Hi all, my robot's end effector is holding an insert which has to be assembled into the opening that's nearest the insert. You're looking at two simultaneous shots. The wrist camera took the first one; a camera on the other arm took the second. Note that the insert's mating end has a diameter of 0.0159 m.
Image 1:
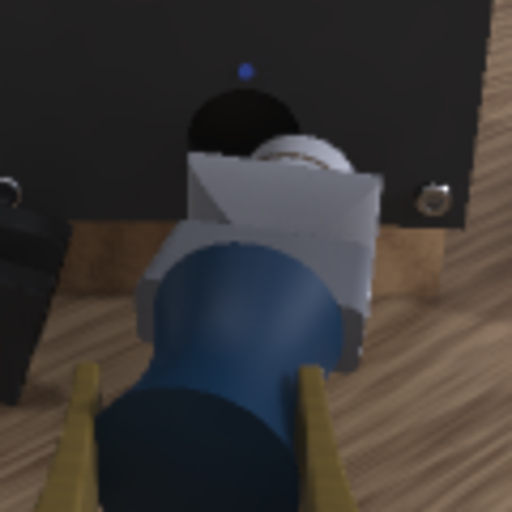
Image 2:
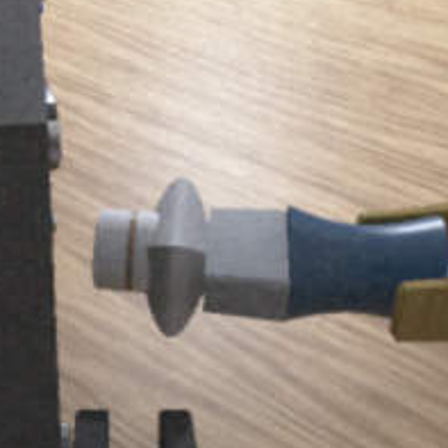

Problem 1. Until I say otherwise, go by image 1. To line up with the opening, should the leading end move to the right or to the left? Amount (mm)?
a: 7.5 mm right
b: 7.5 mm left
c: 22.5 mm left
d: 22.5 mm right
b
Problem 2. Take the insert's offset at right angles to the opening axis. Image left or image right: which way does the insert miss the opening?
Image right
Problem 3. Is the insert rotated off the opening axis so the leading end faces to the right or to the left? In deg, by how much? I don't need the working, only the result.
13 deg right
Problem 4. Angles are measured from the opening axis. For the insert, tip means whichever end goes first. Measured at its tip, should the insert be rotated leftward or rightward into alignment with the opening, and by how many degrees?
Leftward, 13°
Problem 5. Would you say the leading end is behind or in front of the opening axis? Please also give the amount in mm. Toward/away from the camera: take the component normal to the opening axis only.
2.9 mm behind
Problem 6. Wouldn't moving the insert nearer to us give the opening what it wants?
Yes
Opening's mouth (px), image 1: (243, 140)
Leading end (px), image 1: (301, 184)
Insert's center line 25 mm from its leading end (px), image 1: (266, 275)
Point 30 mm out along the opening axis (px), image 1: (248, 245)
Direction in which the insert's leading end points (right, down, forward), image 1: [0.24, -0.62, 0.75]
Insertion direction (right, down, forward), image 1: [0.01, -0.64, 0.77]
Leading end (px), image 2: (98, 248)
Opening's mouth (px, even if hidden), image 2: (51, 266)
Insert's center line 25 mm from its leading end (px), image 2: (225, 258)
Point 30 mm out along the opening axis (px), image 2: (209, 257)
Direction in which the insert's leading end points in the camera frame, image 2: [-0.99, -0.07, 0.11]
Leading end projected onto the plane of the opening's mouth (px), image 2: (50, 251)
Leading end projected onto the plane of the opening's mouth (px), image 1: (297, 153)
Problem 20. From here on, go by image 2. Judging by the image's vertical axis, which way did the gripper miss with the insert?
Up
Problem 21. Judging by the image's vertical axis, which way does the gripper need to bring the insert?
Down
